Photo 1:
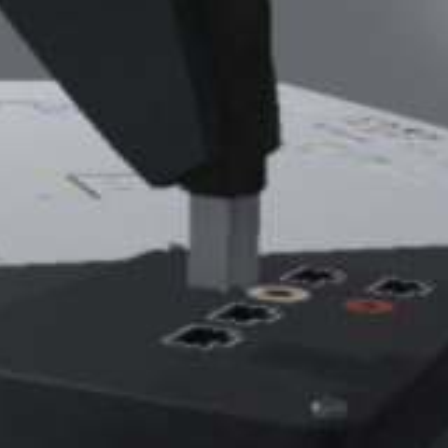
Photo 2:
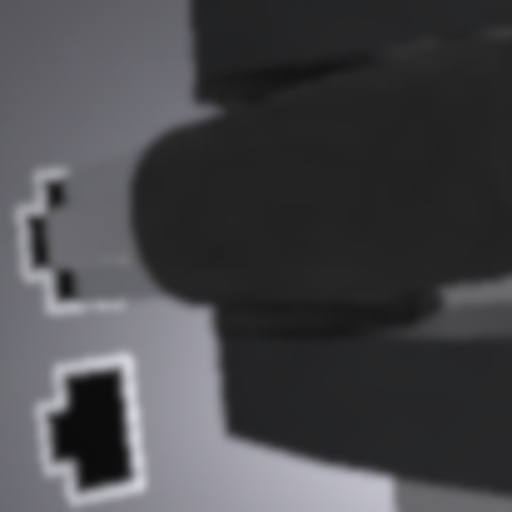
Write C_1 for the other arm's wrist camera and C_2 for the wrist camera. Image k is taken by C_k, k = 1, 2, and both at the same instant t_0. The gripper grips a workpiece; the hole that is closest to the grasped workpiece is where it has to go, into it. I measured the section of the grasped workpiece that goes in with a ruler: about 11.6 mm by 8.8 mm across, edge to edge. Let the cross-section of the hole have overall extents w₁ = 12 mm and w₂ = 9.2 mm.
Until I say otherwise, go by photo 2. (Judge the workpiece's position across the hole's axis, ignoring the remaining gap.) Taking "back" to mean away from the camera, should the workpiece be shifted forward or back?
back
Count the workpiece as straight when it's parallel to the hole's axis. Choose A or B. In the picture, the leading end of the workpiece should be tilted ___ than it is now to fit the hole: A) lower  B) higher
B
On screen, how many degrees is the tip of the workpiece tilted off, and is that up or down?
3°, down
